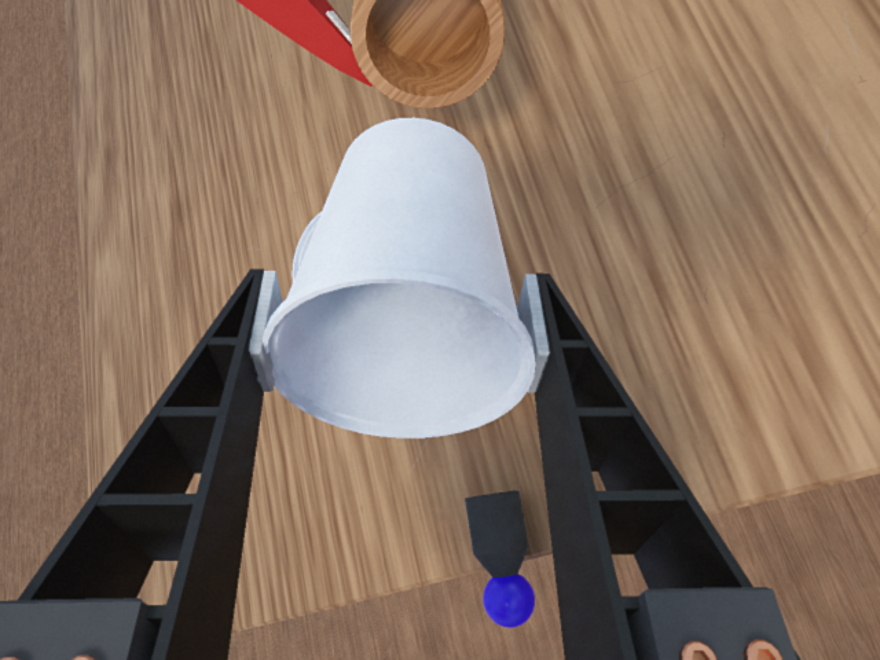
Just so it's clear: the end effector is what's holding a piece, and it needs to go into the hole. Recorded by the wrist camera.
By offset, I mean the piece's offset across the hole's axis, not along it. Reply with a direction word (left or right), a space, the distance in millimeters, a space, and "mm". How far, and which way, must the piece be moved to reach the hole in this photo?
right 5.0 mm
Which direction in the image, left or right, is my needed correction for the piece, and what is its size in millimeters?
Right, 5.0 mm
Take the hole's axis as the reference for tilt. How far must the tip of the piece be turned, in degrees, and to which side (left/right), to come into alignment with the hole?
3 degrees, left
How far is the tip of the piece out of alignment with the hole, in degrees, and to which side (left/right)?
3 degrees, right
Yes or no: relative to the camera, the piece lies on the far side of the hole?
Yes
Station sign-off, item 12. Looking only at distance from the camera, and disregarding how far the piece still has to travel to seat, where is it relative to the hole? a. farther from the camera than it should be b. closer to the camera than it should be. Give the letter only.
a
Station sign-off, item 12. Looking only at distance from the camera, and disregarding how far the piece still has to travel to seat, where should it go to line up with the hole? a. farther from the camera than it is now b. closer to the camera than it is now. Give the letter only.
b
